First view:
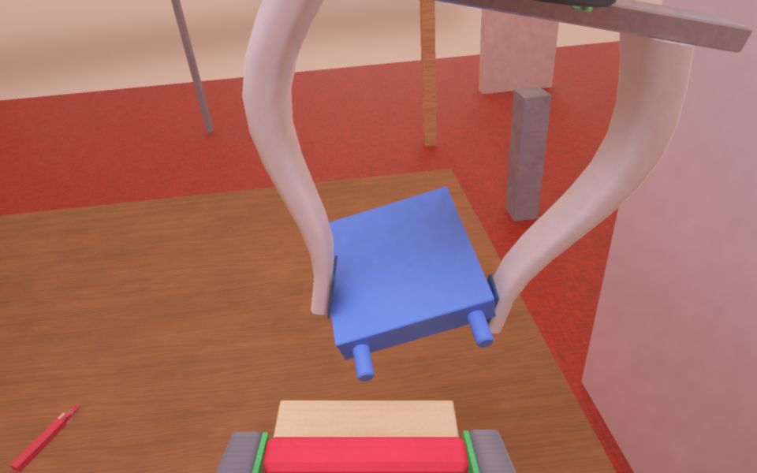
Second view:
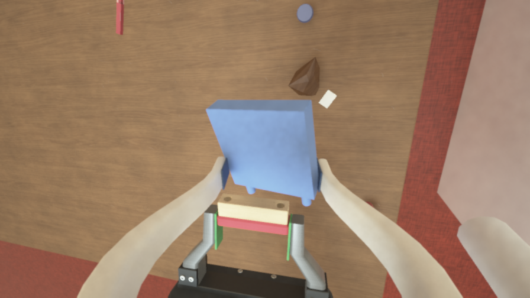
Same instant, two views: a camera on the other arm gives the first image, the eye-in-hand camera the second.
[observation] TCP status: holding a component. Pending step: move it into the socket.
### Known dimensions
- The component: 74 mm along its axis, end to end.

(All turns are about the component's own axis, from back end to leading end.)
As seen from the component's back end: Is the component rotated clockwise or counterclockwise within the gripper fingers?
clockwise

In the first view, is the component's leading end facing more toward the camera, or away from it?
toward
